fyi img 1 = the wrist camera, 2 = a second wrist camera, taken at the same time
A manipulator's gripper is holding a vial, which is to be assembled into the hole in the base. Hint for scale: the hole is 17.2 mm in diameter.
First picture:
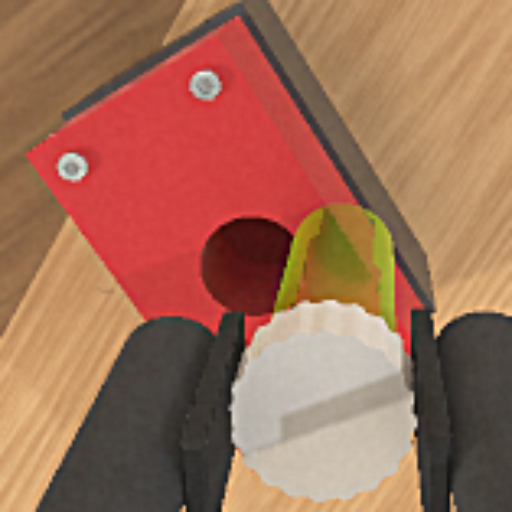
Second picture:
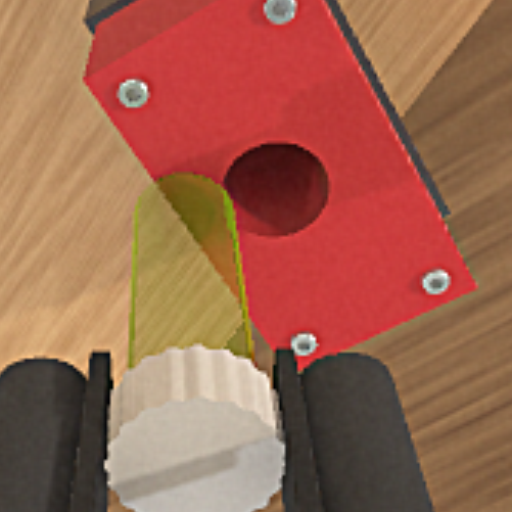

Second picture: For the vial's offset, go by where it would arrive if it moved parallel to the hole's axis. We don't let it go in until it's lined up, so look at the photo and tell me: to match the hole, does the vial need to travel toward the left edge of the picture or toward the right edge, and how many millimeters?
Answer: Toward the right edge, 14.9 mm
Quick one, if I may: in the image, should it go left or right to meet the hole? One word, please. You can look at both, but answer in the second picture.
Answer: right
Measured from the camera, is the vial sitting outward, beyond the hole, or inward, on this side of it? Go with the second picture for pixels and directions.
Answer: Outward
